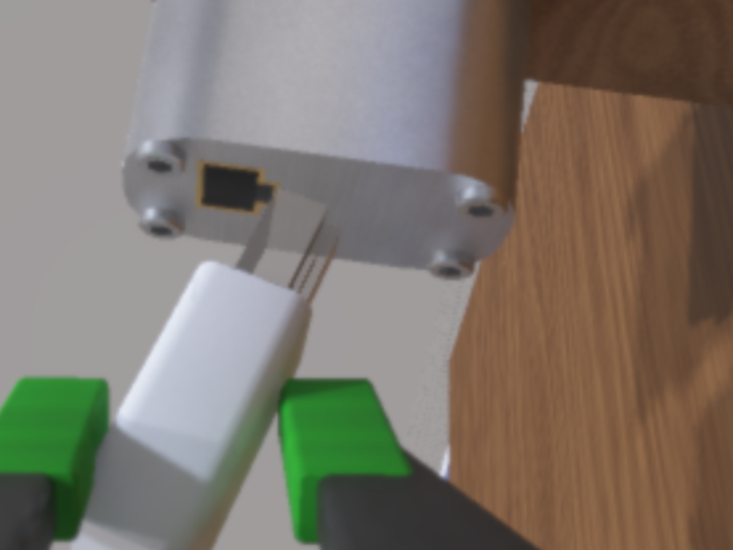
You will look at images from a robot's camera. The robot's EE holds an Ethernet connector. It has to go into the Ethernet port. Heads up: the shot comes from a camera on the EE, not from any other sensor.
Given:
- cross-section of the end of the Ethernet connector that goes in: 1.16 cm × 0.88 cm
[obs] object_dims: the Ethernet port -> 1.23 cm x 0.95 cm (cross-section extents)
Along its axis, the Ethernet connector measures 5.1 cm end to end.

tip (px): [297, 225]
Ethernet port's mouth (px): [229, 188]
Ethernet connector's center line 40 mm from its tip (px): [165, 483]
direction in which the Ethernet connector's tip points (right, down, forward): [0.41, -0.75, 0.52]
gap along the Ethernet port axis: 8.4 mm
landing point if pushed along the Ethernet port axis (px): [305, 165]
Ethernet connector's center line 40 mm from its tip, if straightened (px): [254, 539]
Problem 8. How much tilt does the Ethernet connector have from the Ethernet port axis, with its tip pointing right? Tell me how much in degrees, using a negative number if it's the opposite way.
15
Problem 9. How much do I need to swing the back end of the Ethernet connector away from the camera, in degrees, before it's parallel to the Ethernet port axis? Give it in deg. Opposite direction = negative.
14
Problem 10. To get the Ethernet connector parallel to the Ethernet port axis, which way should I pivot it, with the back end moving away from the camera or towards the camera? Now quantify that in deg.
away, 14 degrees
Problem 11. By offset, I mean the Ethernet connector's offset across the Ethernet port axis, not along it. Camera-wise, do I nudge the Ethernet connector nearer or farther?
farther
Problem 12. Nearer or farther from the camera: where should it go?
farther
